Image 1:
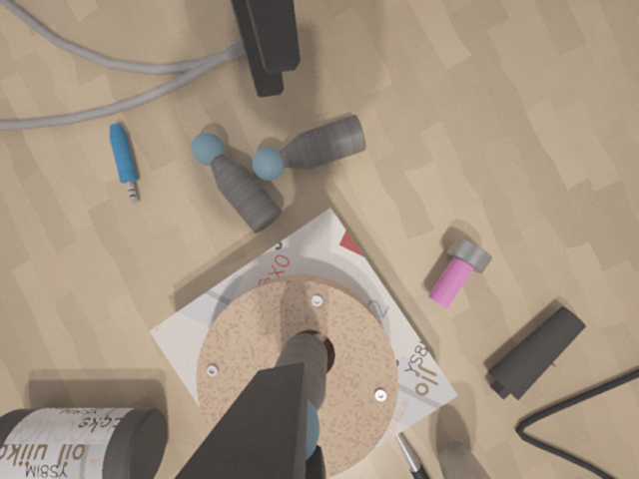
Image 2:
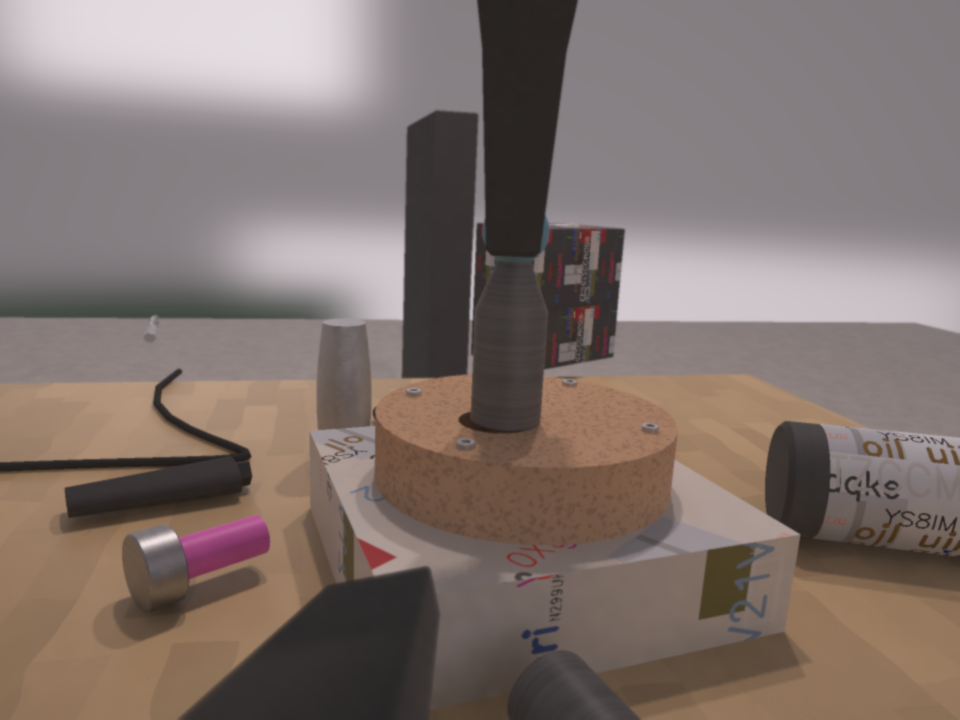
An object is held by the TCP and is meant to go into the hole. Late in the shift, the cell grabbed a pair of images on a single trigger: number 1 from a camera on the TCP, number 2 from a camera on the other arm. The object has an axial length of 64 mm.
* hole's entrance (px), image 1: [310, 354]
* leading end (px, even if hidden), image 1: [304, 356]
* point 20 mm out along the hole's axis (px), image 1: [306, 374]
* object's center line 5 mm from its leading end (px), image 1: [303, 360]
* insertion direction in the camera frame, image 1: [0.04, -0.02, 1.00]
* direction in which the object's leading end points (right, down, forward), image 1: [0.04, 0.00, 1.00]
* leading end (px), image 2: [505, 420]
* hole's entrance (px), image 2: [496, 420]
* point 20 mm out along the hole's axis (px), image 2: [499, 354]
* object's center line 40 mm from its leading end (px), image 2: [512, 284]
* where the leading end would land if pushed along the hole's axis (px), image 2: [505, 421]
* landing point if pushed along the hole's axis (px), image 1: [304, 355]

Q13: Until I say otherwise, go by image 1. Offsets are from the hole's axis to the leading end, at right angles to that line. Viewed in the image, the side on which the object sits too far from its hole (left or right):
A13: Left

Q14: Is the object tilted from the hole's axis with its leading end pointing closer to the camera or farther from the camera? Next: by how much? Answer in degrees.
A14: farther, 1°

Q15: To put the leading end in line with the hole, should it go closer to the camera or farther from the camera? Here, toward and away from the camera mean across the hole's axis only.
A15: closer

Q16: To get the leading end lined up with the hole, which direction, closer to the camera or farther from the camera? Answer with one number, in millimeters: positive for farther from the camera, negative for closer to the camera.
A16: -0.9
